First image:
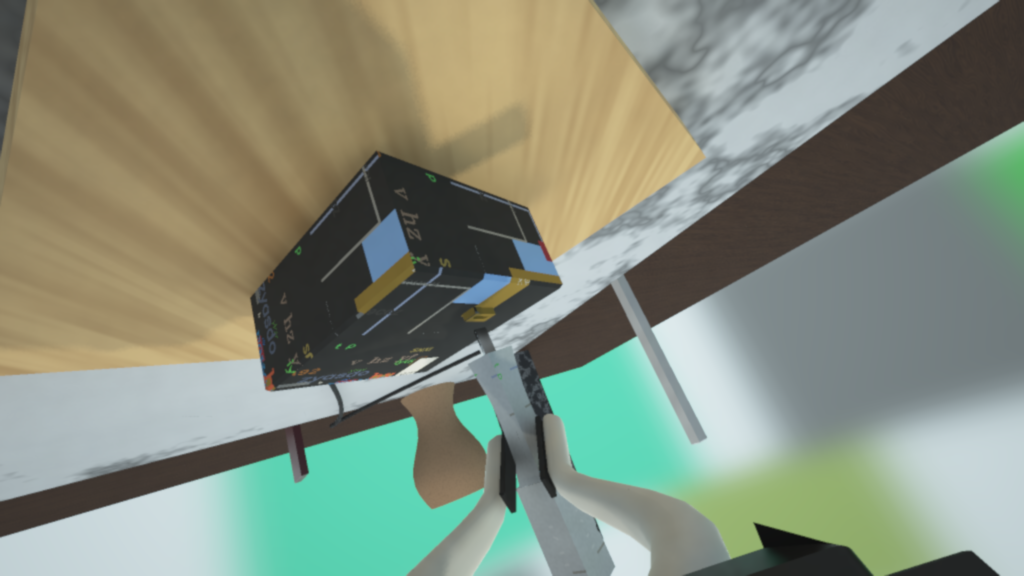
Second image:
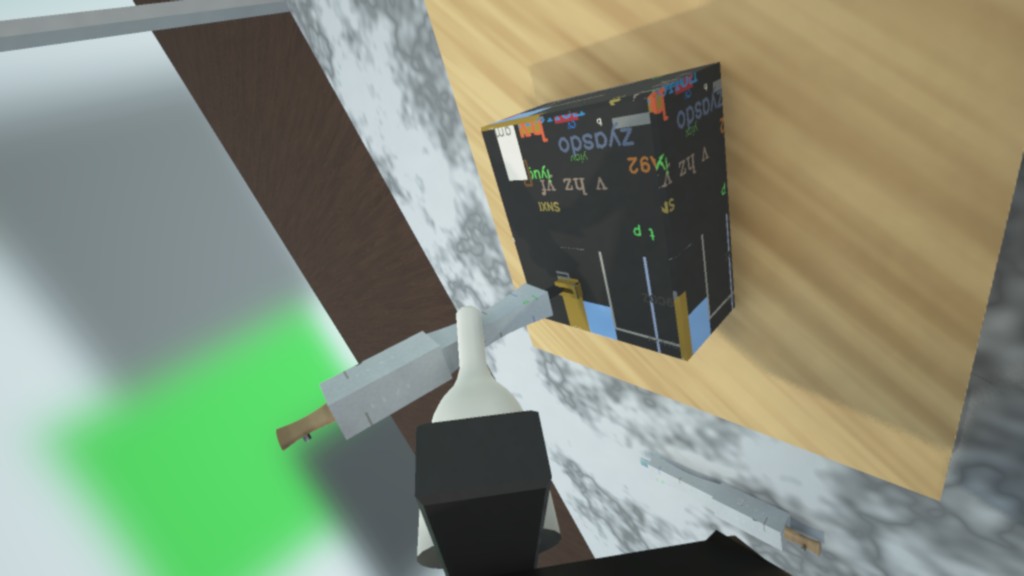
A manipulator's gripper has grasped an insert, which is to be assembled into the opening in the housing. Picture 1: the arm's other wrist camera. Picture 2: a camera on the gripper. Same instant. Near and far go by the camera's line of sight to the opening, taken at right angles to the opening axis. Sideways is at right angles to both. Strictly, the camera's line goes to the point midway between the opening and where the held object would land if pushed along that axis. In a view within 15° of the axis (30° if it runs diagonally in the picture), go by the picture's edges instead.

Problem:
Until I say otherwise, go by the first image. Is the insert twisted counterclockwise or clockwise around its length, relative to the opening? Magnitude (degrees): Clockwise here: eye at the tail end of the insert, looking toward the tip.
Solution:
0 deg
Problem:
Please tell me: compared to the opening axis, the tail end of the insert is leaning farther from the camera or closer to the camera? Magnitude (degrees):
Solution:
8 deg farther
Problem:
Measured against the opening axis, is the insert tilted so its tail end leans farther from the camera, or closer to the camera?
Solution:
farther
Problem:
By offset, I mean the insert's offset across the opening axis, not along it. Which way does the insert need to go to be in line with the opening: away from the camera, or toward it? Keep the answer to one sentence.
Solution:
It needs to go toward the camera.
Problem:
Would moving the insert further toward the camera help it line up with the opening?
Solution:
Yes
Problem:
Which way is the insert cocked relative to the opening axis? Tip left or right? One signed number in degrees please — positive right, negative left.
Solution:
-4
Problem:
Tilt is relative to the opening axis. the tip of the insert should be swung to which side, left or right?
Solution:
right
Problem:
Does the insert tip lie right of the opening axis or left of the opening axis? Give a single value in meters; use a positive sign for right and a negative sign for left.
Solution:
-0.0014
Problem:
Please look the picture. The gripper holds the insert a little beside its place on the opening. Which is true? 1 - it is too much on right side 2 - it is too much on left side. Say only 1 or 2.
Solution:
2
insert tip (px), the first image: (478, 328)
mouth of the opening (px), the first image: (480, 317)
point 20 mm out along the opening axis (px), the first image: (507, 390)
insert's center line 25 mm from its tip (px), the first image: (518, 418)
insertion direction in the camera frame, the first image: [-0.36, -0.87, 0.33]
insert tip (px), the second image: (558, 287)
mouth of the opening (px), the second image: (566, 290)
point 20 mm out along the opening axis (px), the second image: (517, 326)
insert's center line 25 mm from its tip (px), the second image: (485, 327)
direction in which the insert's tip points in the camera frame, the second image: [0.81, -0.42, 0.42]
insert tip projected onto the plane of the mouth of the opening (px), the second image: (563, 284)
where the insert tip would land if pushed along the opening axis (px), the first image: (476, 321)
